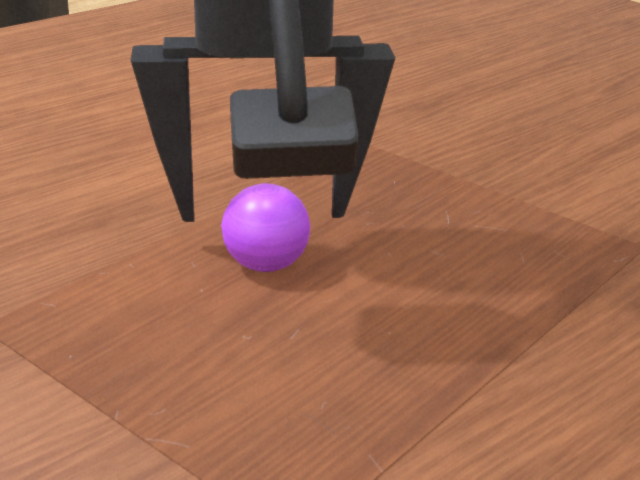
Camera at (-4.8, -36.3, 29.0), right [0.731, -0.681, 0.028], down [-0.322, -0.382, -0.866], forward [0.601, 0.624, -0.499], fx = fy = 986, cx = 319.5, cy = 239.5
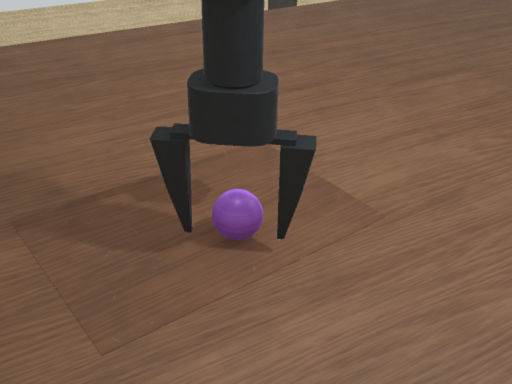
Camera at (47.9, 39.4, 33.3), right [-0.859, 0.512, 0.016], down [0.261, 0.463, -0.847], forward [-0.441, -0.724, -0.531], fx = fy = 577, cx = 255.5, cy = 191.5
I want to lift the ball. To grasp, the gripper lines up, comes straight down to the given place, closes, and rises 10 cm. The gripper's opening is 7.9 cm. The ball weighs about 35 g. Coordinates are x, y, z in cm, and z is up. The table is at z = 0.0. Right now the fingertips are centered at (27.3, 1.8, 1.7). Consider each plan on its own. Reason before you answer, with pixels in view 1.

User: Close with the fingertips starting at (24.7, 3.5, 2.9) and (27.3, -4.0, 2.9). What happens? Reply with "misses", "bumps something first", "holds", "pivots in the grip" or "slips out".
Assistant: Open fingertips: (209, 203) and (333, 239)
Their height above the table: 2.9 cm
Way in: clear.
The fingers overlap it by 2.0 cm from their tips.
Width at the pads: 4.6 cm
Once gripped, the pads press on it about 10° from head-on.
Weight: about 35 g
Center of mass: (266, 227), 0.1 cm horizontally from the middle of where it's gripped
The pads can hold that.
Answer: holds

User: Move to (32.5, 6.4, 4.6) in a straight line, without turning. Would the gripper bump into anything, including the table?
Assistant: Path of the gripper's tip: (263, 218) to (279, 124)
Height above the table: 1.7 cm to 4.6 cm
Nothing is in the way.
Answer: No
